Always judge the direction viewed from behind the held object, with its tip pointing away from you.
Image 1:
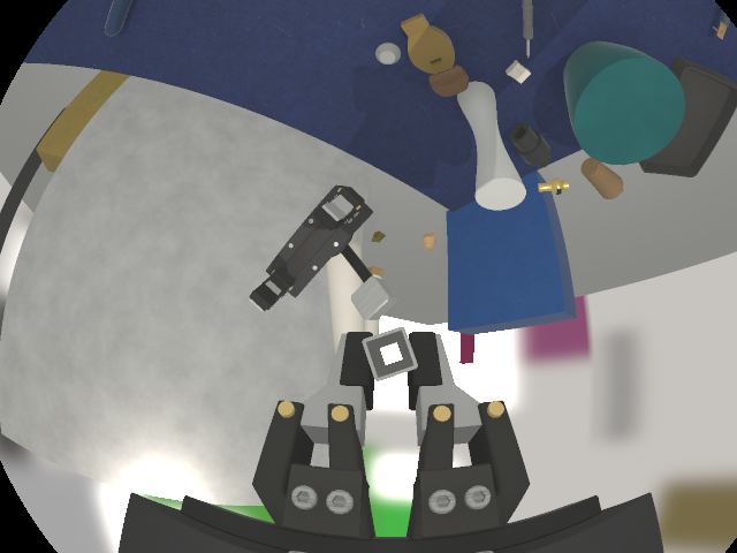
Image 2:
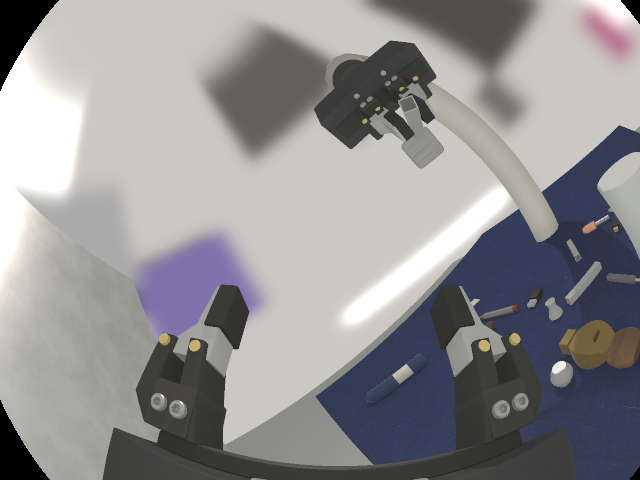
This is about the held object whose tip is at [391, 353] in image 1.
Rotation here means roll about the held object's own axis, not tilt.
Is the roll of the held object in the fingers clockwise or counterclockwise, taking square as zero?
Counterclockwise

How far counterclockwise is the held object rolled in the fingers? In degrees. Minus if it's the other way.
19
